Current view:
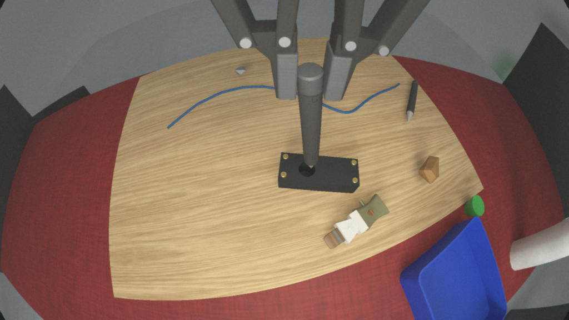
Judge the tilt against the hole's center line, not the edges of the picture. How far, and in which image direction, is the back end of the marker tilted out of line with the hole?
5° to the left
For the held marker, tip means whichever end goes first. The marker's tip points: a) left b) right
b
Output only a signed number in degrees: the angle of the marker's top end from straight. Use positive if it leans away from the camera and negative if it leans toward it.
-7
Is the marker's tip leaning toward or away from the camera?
It's leaning away from the camera.
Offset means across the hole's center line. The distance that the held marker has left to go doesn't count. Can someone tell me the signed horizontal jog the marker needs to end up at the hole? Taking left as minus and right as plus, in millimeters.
-4 mm
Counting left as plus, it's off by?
-4 mm
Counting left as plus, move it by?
4 mm
